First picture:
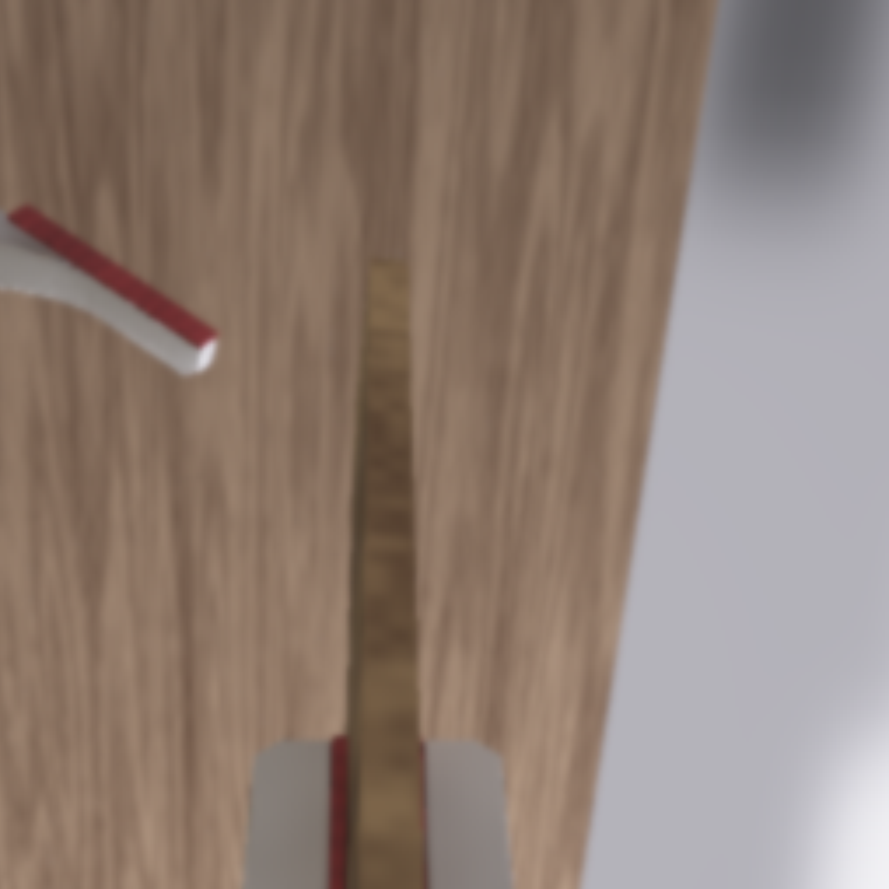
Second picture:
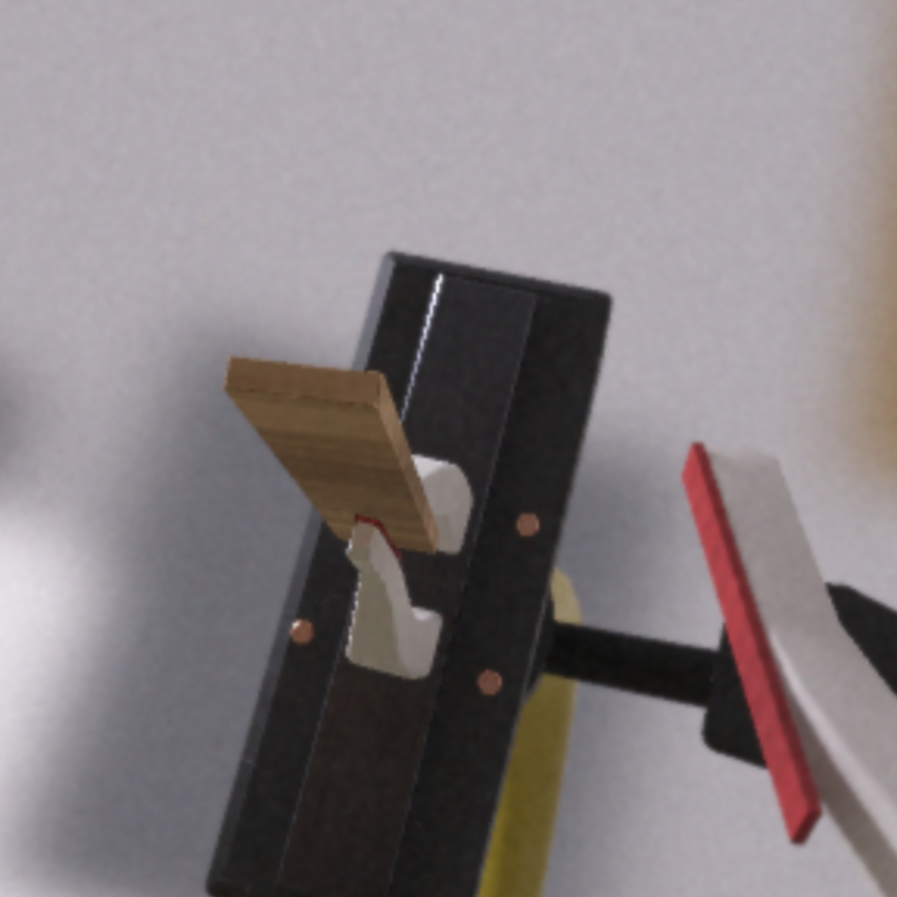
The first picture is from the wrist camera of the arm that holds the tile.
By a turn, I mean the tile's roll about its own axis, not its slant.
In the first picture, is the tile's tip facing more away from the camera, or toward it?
Away

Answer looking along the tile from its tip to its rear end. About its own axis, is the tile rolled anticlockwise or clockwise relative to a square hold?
Anticlockwise
